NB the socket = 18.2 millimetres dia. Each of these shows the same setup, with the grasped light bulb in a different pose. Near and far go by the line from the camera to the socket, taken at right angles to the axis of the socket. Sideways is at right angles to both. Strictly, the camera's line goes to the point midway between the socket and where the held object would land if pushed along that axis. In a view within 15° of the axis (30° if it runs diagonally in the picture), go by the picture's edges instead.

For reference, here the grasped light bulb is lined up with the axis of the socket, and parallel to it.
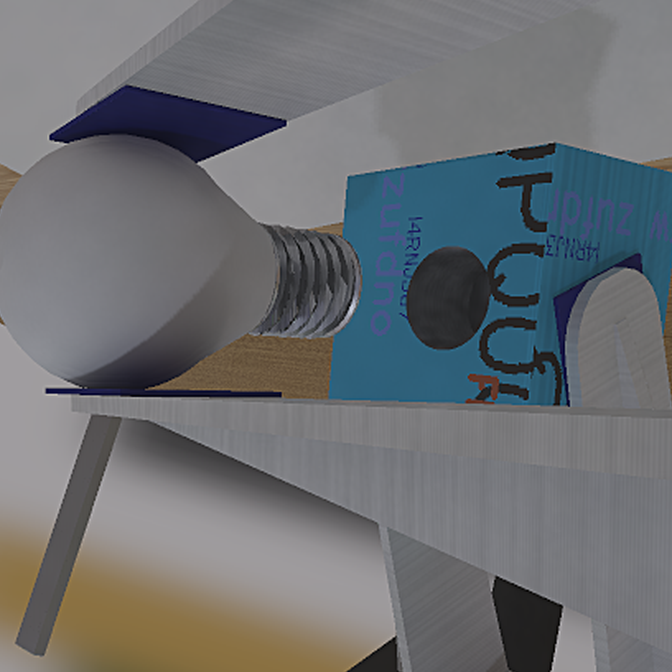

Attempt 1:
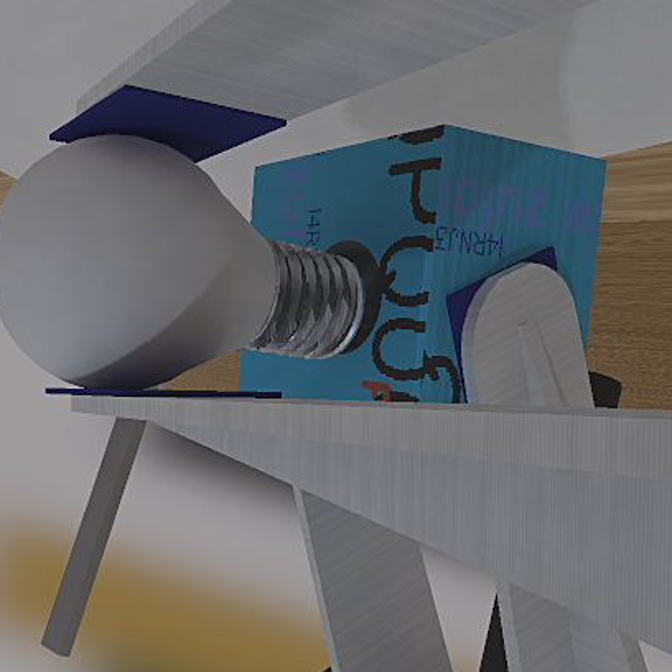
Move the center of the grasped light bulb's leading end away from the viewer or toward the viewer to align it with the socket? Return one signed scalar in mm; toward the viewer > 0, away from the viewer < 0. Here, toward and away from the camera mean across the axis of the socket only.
-1

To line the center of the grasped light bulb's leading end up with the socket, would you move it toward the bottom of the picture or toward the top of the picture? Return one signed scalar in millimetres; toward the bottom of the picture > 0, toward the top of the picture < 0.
-2

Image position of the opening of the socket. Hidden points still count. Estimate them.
(341, 297)

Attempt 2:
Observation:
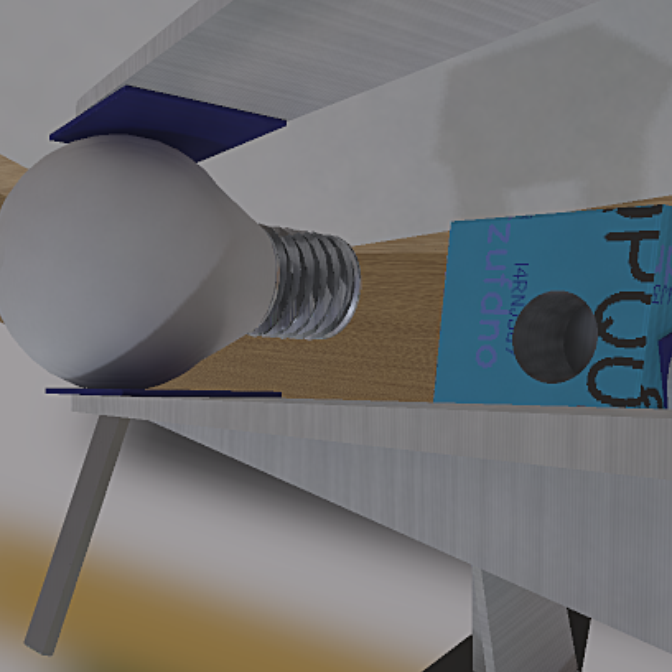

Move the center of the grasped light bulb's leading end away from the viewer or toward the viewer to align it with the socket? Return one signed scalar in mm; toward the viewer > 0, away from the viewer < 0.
0

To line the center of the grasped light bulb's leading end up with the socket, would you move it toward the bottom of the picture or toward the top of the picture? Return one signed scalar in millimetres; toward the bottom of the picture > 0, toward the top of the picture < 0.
5

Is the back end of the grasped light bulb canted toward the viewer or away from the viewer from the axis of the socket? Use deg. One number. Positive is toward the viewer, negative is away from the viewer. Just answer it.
0.3

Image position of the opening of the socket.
(553, 337)

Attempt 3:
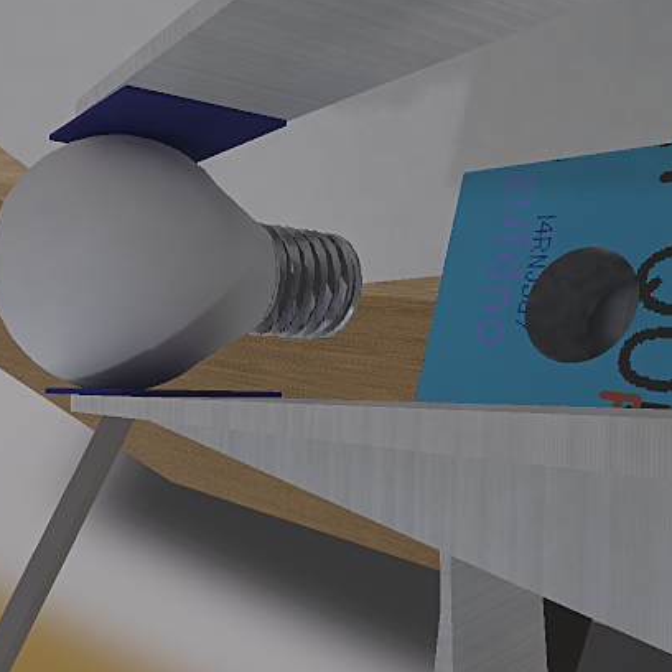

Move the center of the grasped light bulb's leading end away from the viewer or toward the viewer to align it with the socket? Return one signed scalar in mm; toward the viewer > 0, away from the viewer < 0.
21

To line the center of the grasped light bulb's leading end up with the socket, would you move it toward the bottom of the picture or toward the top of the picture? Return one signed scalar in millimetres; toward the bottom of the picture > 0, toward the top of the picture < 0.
-10

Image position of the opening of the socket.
(578, 305)

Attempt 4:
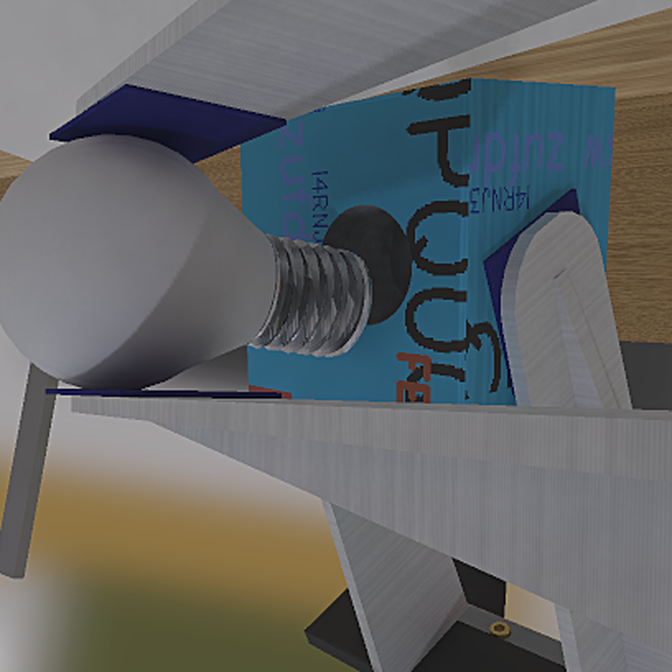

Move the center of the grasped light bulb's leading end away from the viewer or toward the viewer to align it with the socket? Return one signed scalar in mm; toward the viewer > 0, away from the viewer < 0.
3

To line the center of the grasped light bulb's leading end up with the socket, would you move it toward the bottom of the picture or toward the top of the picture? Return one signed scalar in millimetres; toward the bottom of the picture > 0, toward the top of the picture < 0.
-5

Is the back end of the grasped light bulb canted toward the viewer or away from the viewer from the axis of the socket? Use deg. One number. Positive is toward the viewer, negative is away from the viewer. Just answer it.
-10.0

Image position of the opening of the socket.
(363, 265)

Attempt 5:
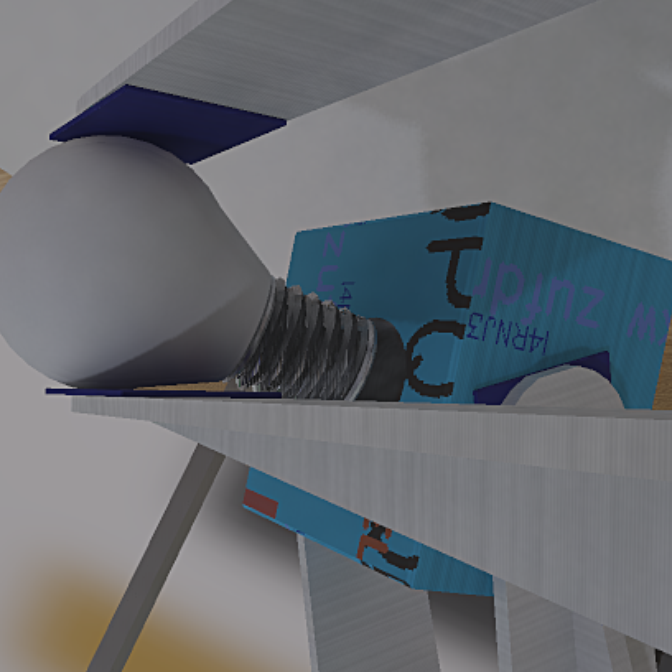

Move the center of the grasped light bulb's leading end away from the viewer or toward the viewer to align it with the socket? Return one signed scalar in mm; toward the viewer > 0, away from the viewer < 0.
0

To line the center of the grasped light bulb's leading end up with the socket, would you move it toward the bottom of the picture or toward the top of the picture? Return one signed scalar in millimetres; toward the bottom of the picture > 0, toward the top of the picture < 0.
0

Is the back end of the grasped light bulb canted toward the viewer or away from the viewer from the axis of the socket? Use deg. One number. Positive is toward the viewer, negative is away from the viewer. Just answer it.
-13.7

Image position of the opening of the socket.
(363, 378)

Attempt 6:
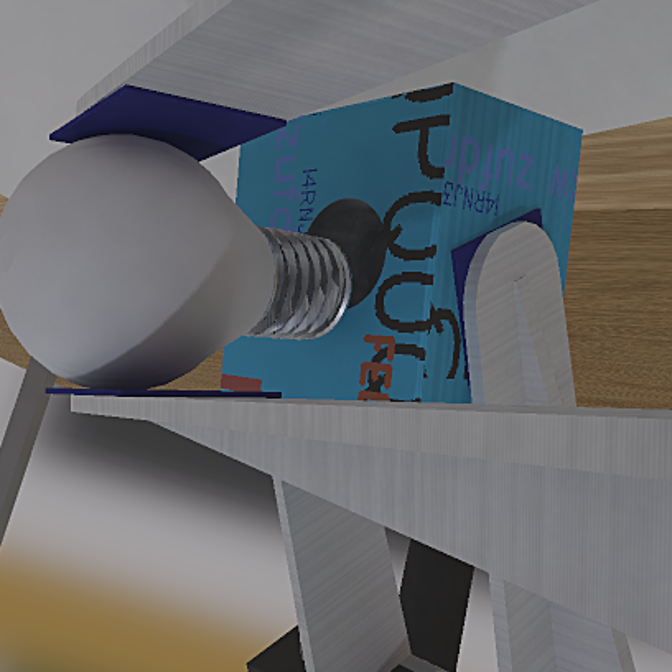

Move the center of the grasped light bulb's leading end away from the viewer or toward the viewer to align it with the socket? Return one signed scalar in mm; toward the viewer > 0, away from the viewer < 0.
1

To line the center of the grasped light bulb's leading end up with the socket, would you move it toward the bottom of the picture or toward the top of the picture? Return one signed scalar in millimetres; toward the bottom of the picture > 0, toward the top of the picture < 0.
-6

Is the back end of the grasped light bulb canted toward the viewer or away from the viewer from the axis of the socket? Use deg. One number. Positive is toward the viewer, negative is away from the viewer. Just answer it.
0.0

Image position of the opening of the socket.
(341, 254)

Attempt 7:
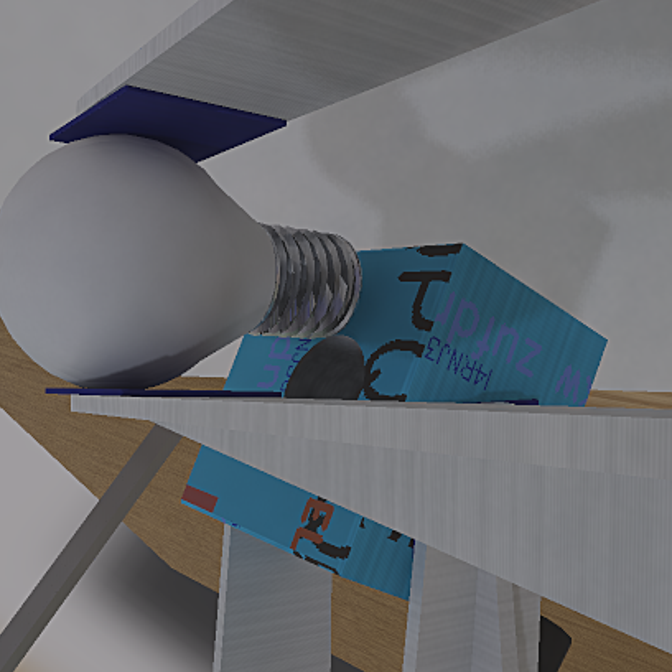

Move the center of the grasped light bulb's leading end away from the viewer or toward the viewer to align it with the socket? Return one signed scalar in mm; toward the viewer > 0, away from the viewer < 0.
6

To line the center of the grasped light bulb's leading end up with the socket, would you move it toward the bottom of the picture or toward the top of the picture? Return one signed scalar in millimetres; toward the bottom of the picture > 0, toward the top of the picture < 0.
14

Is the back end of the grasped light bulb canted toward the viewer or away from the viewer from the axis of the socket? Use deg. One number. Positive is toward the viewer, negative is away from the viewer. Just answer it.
8.7

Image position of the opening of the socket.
(321, 388)
